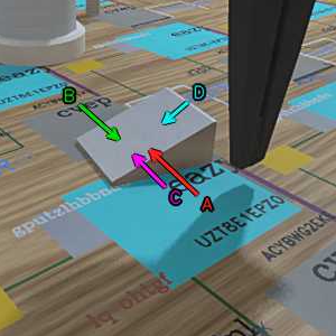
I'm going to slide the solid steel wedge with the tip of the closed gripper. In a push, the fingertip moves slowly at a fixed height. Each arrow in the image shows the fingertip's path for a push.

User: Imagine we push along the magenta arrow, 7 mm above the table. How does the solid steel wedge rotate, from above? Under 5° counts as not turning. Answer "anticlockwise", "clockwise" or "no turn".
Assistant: clockwise
